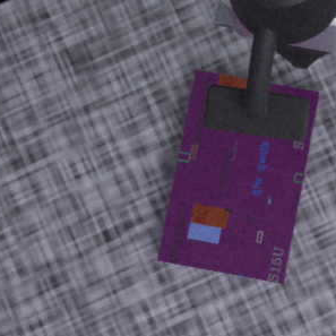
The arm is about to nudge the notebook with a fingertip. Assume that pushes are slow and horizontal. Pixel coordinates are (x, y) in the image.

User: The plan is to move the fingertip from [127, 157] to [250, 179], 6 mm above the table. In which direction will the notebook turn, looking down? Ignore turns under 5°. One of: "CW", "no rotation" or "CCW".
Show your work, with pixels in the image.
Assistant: In the image, it goes mostly right.
The center of mass is at [239, 176].
The push's line passes through the center of mass.
Pushing right, through the center of mass, slides it with almost no turn.
Answer: no rotation
